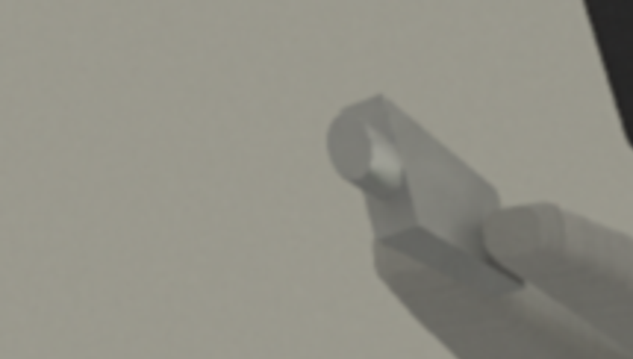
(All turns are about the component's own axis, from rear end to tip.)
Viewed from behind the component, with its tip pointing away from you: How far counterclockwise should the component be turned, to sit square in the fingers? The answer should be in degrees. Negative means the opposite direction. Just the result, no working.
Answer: 10
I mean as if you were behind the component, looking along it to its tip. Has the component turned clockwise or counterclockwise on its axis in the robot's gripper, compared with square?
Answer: clockwise
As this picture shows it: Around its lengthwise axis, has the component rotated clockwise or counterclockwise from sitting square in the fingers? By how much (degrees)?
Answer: counterclockwise, 10 degrees
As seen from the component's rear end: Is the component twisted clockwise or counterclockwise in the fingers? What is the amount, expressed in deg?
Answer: clockwise, 10 degrees
